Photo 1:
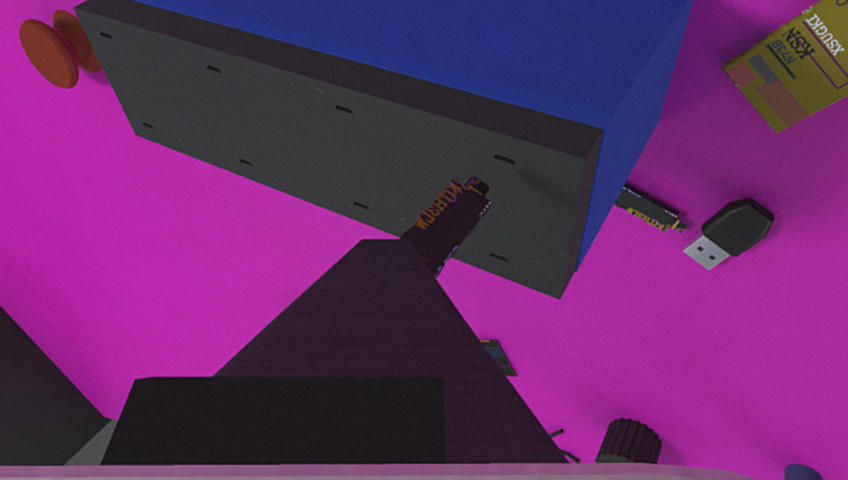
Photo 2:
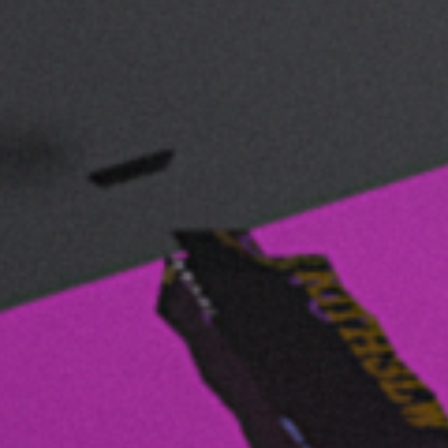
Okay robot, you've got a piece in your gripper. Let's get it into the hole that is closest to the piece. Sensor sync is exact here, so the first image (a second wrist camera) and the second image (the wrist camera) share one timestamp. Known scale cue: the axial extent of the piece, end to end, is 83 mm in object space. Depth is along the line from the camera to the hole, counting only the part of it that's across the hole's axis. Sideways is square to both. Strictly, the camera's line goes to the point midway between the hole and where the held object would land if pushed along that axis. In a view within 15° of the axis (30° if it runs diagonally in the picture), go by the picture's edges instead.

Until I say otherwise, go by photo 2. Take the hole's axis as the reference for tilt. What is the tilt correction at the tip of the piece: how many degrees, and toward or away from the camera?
5.3° away from the camera
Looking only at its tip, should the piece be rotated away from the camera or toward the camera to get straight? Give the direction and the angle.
Away from the camera, 5.3°
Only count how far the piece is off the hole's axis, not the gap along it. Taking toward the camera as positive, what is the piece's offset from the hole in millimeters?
-0.6 mm
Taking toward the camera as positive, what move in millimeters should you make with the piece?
0.6 mm
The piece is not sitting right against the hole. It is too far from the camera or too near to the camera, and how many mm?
Too far from the camera, by 0.6 mm.
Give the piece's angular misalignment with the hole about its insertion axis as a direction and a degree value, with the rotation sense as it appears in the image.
clockwise 19.6 deg
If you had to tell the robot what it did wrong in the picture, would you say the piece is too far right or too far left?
I'd say it's too far right.
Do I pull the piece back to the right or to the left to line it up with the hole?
left
